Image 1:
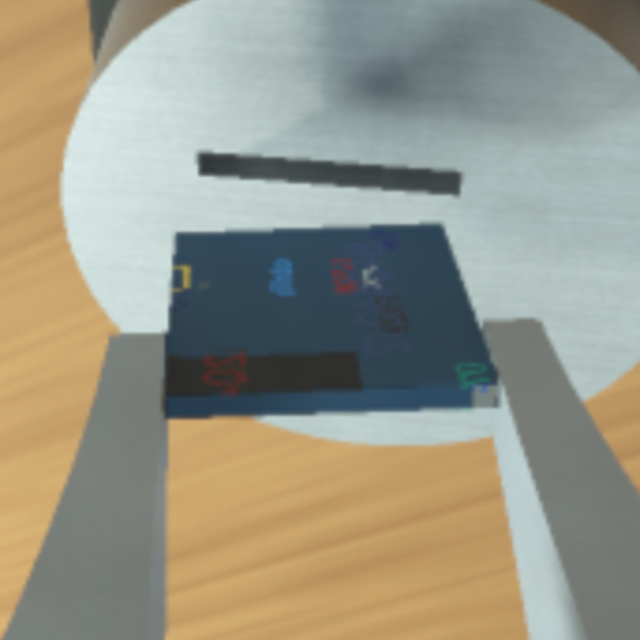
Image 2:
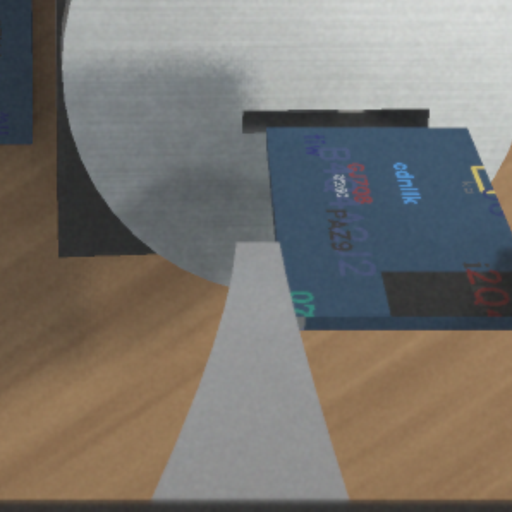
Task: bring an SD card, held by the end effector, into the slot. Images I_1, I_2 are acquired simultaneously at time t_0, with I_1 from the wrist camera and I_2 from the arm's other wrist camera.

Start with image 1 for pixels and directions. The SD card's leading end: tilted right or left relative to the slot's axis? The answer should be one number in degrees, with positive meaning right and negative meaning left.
-6
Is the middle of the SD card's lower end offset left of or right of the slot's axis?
Left
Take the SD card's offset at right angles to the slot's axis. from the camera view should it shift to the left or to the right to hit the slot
to the right
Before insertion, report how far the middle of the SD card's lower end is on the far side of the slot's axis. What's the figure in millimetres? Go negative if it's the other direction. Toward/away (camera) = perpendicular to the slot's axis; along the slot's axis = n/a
0
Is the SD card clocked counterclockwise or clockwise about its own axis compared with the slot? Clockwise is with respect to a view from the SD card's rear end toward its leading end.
Counterclockwise
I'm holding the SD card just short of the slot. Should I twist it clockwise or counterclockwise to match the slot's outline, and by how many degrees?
Clockwise, 3 degrees.
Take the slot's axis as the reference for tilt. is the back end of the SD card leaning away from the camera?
no
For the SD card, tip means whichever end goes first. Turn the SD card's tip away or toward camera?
toward
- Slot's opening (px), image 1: (327, 173)
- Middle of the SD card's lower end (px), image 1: (308, 237)
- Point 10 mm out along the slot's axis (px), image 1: (317, 244)
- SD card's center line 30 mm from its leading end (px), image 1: (329, 389)
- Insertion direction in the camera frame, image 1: [0.15, -0.63, 0.76]
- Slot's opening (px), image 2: (337, 120)
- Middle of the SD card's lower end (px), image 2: (366, 134)
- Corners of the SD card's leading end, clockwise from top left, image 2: (266, 127), (467, 127), (464, 141), (265, 141)
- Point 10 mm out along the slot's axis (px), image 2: (361, 137)
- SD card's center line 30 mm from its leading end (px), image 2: (410, 308)
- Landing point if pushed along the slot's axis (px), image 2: (344, 119)
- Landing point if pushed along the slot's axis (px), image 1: (318, 174)
